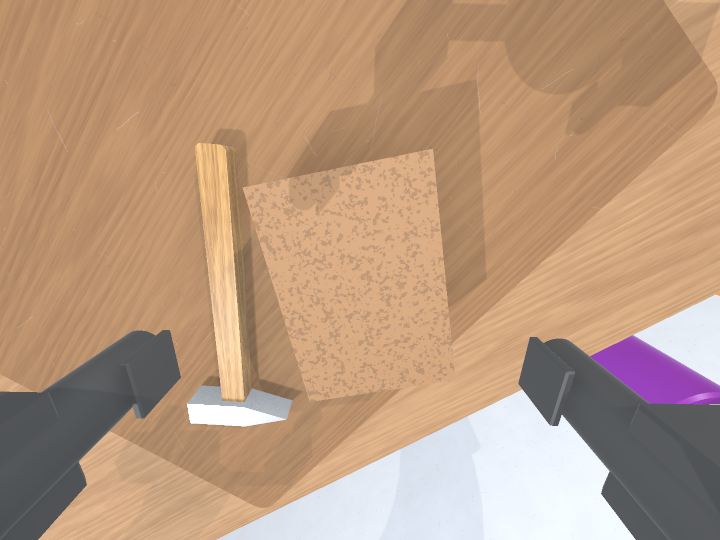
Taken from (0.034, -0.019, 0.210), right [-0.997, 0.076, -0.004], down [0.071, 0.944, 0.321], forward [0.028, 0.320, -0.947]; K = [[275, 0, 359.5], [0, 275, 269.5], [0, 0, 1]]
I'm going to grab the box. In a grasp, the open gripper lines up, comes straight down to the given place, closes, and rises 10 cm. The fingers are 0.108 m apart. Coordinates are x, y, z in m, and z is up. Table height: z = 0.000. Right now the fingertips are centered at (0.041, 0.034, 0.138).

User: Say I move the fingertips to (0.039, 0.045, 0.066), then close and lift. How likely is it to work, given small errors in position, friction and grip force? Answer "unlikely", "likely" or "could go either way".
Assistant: likely

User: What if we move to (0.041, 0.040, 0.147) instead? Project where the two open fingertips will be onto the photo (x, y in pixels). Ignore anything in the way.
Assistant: (160, 391) and (539, 398)

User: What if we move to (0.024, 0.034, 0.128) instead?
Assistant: (244, 332) and (557, 338)

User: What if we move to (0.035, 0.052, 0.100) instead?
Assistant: (252, 337) and (486, 341)
